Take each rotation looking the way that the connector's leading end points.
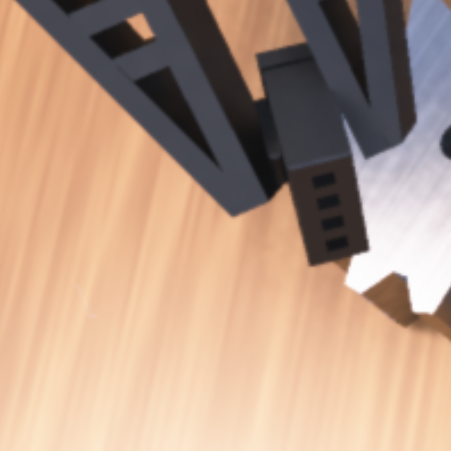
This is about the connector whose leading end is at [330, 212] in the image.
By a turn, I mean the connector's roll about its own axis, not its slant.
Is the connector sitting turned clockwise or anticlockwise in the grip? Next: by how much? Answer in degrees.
18° anticlockwise
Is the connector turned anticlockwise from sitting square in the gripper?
Yes
